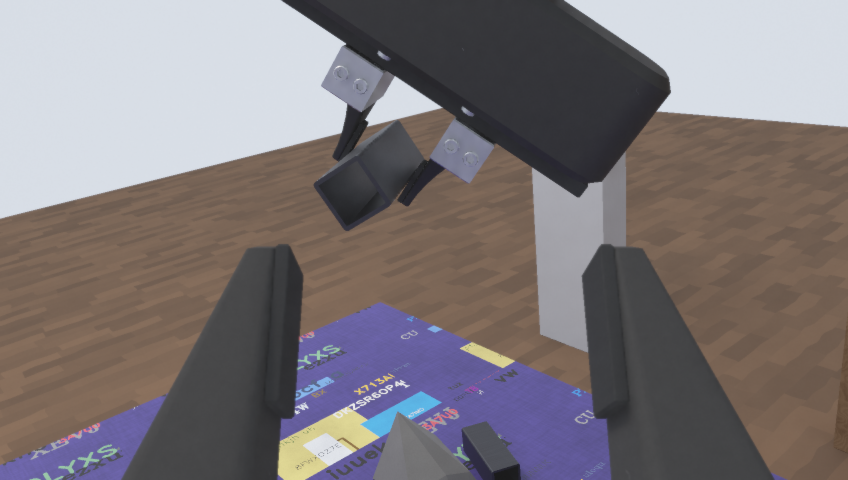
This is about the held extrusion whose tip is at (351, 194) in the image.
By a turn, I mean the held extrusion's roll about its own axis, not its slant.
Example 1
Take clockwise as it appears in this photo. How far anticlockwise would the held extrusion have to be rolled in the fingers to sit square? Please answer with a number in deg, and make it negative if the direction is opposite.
24
